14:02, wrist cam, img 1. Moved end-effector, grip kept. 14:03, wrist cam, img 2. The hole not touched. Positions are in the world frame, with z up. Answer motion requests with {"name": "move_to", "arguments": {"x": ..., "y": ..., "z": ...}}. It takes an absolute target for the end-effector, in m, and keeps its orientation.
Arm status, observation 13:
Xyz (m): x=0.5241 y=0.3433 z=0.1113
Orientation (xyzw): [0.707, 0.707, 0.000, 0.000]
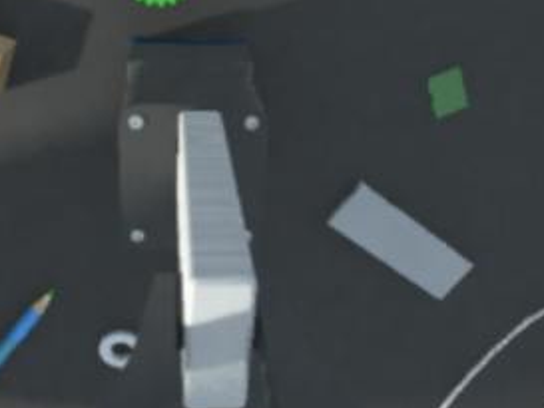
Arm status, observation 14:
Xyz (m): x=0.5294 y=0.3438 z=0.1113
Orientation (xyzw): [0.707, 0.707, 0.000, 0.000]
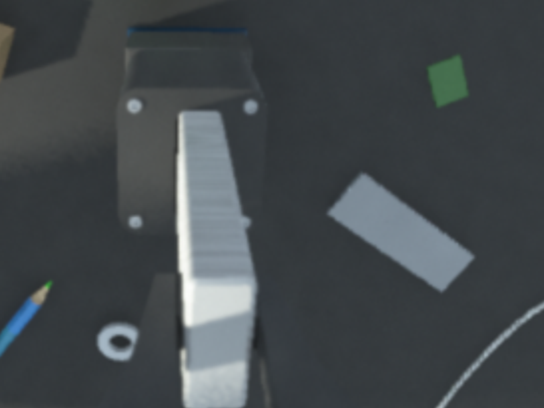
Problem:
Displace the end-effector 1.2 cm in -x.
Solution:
{"name": "move_to", "arguments": {"x": 0.5174, "y": 0.3438, "z": 0.1113}}
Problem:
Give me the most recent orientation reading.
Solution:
[0.707, 0.707, 0.000, 0.000]
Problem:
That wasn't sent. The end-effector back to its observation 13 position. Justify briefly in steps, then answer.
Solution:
Now at x=0.5294 y=0.3438 z=0.1113
Move by x=-0.0053 y=-0.0005 z=0.0000
x: 0.5294 - 0.0053 = 0.5241
y: 0.3438 - 0.0005 = 0.3433
z: 0.1113 + 0.0000 = 0.1113
So: {"name": "move_to", "arguments": {"x": 0.5241, "y": 0.3433, "z": 0.1113}}
